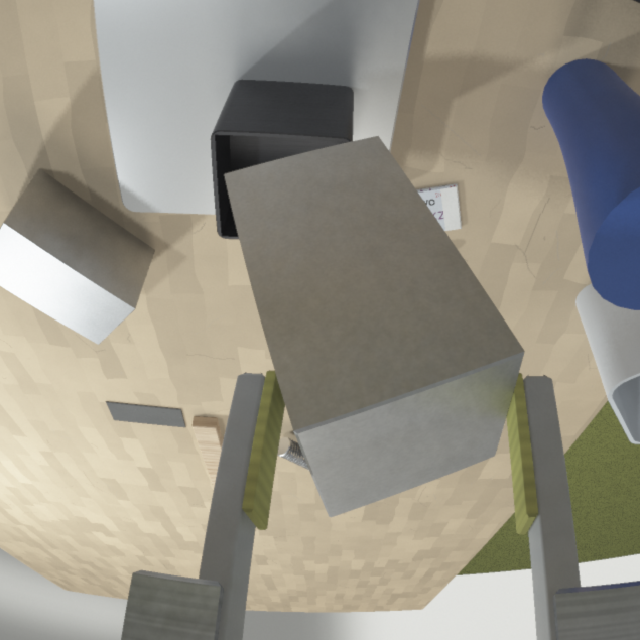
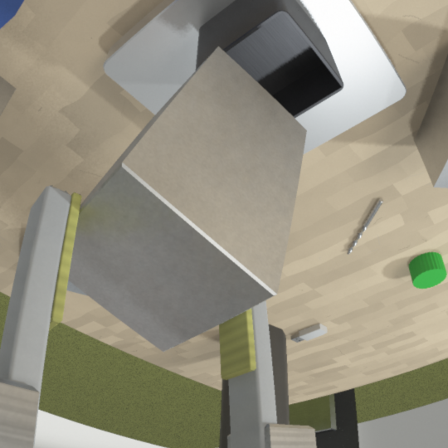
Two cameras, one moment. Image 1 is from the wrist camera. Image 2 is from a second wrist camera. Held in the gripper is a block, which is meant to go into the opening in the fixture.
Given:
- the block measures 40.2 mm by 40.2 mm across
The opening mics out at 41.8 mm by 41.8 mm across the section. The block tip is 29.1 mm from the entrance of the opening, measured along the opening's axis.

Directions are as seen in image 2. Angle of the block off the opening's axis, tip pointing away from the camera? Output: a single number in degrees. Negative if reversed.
13.2
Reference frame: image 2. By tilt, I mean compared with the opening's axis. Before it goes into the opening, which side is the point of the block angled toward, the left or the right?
It's angled toward the right.
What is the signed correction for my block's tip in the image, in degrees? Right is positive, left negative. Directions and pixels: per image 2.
-11.8°
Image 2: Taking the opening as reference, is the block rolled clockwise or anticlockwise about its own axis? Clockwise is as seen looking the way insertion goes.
anticlockwise
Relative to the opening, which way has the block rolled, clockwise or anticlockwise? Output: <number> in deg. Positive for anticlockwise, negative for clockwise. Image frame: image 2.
10.2
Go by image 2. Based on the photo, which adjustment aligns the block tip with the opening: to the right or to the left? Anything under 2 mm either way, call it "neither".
right
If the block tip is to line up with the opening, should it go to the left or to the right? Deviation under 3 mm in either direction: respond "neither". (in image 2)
right
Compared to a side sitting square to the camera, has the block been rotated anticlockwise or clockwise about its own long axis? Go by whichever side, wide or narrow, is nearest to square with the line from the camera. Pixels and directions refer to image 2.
clockwise
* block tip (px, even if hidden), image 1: (311,214)
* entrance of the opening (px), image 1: (279,191)
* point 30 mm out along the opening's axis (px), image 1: (268,252)
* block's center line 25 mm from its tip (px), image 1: (337,274)
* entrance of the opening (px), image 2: (271,79)
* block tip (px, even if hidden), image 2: (224,125)
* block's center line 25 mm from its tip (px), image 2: (205,161)
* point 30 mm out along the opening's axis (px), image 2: (278,126)
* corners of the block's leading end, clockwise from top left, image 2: (218,47), (305,129), (228,191), (150,122)
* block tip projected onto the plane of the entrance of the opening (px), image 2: (224,79)
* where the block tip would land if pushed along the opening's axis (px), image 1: (317,157)
